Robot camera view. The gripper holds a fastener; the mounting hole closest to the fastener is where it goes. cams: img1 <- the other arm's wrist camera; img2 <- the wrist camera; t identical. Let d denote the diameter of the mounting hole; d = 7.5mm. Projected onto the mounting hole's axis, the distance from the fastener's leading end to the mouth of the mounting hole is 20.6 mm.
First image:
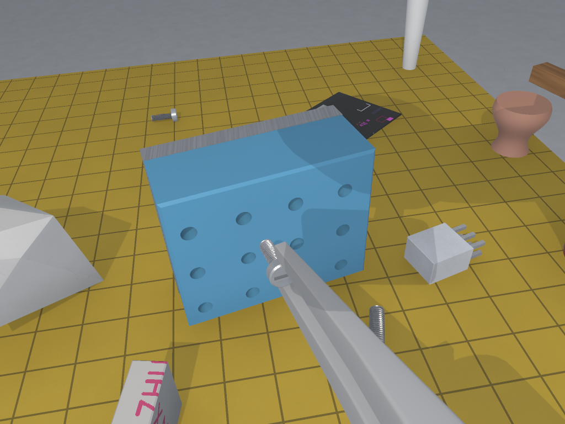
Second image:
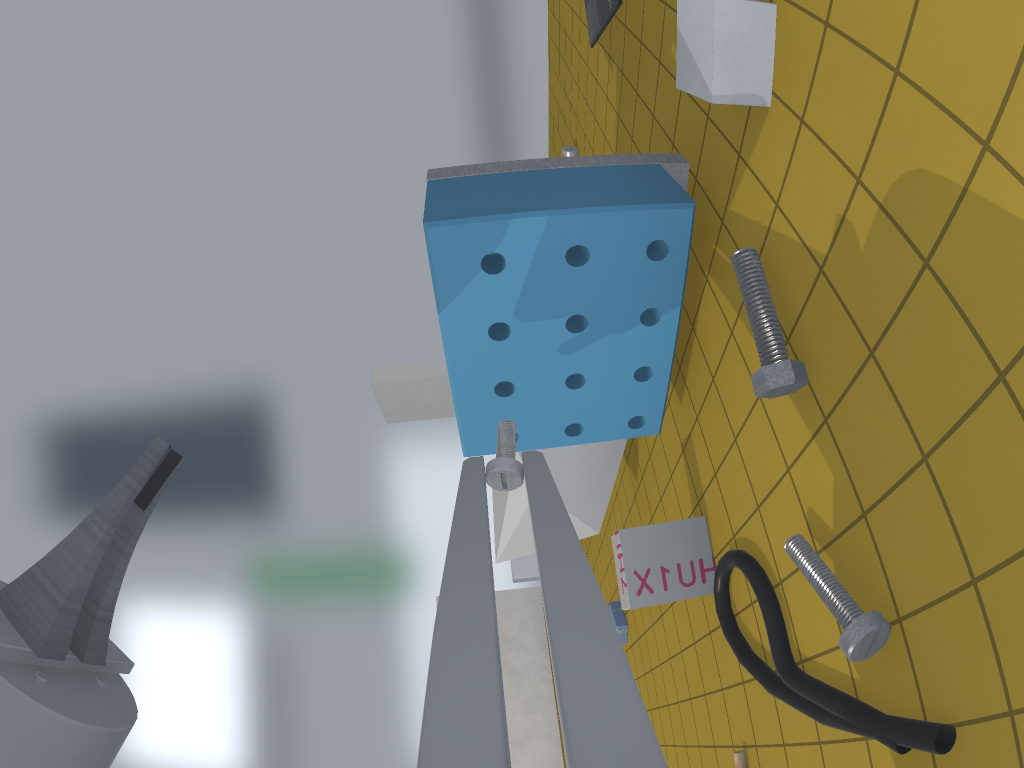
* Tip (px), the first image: [265, 244]
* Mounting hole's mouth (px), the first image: [243, 218]
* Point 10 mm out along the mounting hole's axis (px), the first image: [250, 232]
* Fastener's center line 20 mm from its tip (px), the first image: [281, 272]
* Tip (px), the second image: [507, 425]
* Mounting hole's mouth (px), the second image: [504, 389]
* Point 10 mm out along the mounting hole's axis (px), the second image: [507, 409]
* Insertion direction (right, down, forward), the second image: [-0.09, -0.66, 0.74]
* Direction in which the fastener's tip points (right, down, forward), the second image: [0.04, -0.68, 0.73]
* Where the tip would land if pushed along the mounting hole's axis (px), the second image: [502, 382]
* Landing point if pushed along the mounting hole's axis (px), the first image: [250, 215]
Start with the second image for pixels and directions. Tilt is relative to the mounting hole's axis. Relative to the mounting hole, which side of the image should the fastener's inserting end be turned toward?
Left
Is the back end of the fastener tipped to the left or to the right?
left
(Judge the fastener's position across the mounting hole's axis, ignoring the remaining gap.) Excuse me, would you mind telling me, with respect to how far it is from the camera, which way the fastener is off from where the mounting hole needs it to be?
Too near the camera
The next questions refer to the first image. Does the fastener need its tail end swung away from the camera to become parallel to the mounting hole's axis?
Yes
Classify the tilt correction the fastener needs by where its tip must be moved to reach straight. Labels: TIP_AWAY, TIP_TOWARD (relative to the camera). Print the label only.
TIP_TOWARD
